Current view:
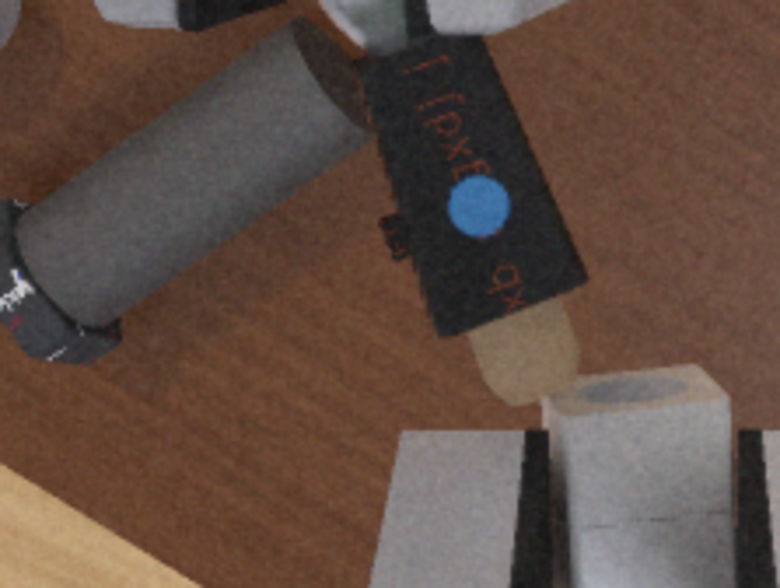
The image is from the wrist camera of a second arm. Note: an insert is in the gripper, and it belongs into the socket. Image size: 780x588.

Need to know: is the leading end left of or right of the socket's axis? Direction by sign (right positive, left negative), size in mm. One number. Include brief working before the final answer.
Leading end at (541,390), socket at (632,390)
Gap along the axis ≈ 0.9 mm
Pushed straight in, it lands at (542,401)
Its miss has a component of 90.6 px left
Scale that way ≈ 13.11 px/mm
Offset = 90.6 / 13.11 = 6.9 mm
=> -6.9
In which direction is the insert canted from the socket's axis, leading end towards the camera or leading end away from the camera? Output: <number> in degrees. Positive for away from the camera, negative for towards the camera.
2
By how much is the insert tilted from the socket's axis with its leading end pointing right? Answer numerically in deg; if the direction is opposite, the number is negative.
16
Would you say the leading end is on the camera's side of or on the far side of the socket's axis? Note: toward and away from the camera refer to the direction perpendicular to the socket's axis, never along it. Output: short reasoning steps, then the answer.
Leading end at (541,390), socket at (632,390)
Gap along the axis ≈ 0.9 mm
Pushed straight in, it lands at (542,401)
Its miss has a component of 6.1 px towards the camera
Scale that way ≈ 3.64 px/mm
Offset = 6.1 / 3.64 = 1.7 mm
=> camera's side
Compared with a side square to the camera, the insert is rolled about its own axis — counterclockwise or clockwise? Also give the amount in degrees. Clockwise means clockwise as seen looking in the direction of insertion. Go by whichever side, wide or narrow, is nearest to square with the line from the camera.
counterclockwise, 5 deg
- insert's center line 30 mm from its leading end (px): (403,16)
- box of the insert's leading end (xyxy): [507, 374, 576, 405]
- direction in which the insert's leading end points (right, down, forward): [0.32, 0.91, 0.26]
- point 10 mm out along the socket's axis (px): (625,262)
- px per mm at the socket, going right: 13.0
